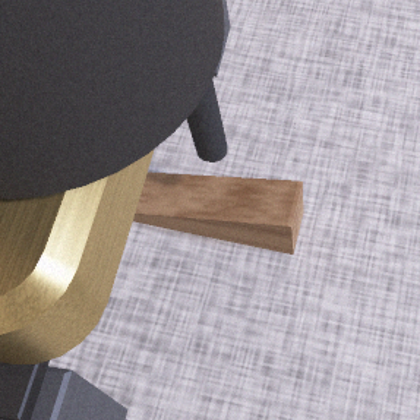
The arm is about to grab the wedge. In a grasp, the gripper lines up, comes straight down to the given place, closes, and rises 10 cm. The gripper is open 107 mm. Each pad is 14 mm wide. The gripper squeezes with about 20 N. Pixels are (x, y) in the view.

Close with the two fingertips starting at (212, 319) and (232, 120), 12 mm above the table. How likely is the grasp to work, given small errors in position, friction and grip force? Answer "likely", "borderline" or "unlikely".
likely
